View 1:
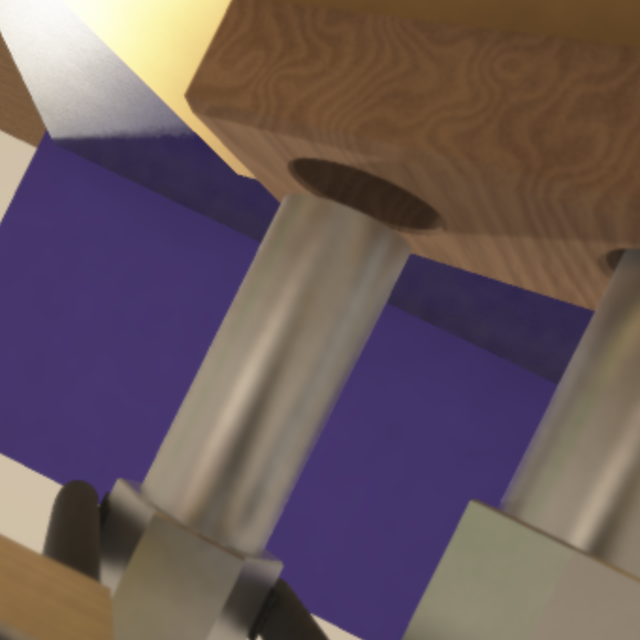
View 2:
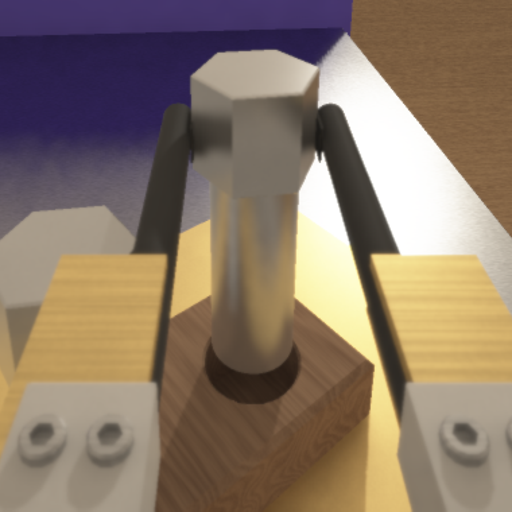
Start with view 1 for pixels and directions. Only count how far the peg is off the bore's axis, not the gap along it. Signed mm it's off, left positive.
1 mm
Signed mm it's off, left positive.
1 mm
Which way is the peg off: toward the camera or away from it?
Away from the camera, 3 mm.
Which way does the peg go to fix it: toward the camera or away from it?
Toward the camera, 3 mm.
